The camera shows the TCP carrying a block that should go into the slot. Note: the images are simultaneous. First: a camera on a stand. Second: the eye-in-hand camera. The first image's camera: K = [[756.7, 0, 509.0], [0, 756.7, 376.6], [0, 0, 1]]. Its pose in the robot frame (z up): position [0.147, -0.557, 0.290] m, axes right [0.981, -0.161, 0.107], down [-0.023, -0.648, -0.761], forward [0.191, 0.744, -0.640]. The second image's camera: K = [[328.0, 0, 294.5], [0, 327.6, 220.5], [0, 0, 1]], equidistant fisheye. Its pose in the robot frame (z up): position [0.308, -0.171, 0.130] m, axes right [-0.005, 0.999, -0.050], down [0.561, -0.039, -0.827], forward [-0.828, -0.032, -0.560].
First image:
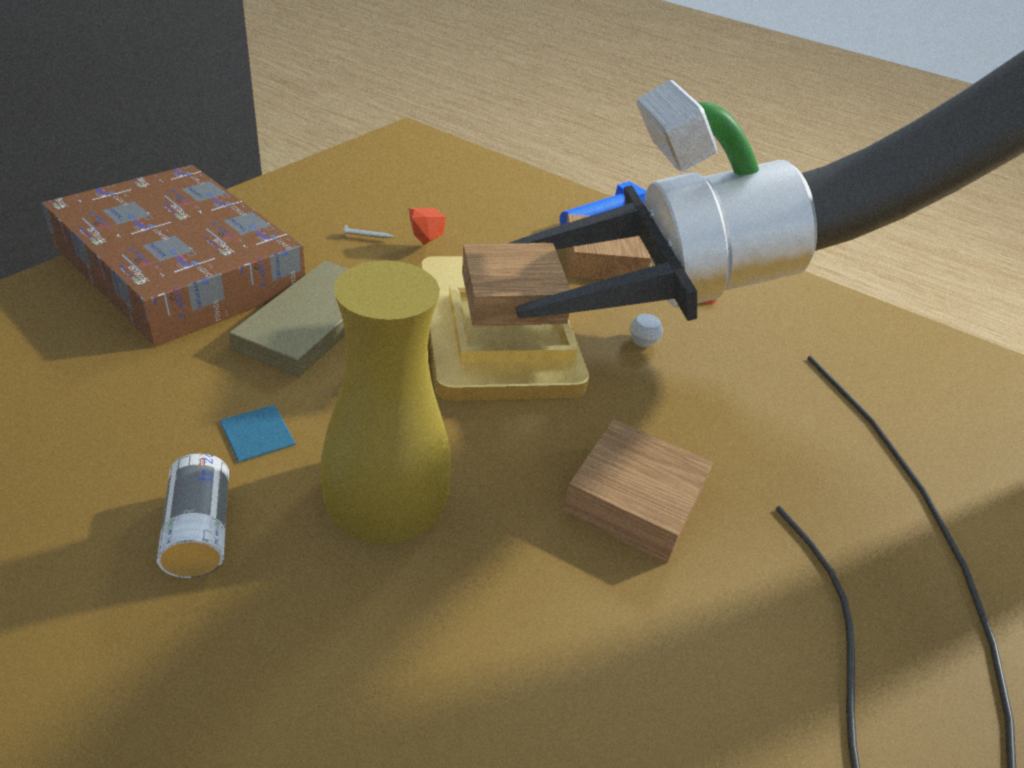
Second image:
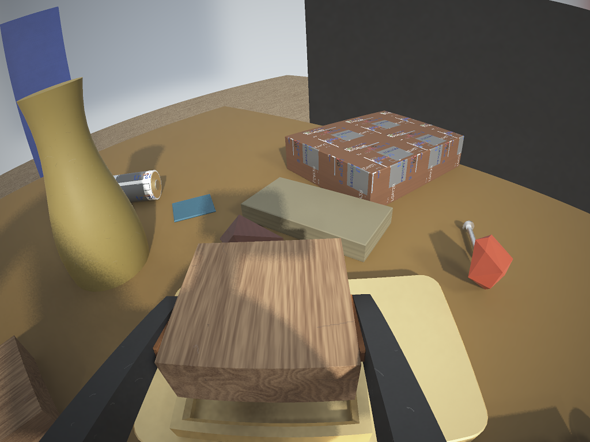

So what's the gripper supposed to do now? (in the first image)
It's lined up and straight, so guide it straight in.

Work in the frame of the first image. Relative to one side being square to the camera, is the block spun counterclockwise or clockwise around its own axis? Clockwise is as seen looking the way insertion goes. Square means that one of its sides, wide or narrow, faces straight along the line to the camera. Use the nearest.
Counterclockwise

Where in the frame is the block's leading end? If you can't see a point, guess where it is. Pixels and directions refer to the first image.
(512, 297)

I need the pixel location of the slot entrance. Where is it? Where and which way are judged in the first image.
(511, 315)

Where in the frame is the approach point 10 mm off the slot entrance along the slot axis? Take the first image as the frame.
(512, 302)

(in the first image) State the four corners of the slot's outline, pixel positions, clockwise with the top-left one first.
(459, 289), (547, 289), (565, 343), (470, 344)

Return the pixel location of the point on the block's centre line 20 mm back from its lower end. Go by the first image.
(515, 269)

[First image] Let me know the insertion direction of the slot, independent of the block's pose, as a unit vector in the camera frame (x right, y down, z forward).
[-0.11, 0.76, 0.64]

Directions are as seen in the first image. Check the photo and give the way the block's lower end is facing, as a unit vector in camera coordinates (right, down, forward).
[-0.08, 0.76, 0.65]

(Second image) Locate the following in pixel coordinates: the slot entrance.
(272, 353)

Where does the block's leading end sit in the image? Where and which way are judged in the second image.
(268, 333)

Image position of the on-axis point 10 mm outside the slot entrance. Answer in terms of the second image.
(269, 339)

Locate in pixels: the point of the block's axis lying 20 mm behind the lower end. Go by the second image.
(261, 295)

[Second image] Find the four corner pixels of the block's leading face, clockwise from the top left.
(209, 281), (339, 278), (354, 399), (177, 396)

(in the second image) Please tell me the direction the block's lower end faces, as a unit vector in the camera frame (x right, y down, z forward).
[0.06, 0.84, 0.54]

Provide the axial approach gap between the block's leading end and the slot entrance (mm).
13.3 mm

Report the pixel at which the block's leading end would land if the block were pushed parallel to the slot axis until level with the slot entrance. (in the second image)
(272, 352)

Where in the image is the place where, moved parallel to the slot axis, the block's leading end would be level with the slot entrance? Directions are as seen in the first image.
(510, 315)

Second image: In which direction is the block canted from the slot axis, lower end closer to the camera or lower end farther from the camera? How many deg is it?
Closer, 1 deg
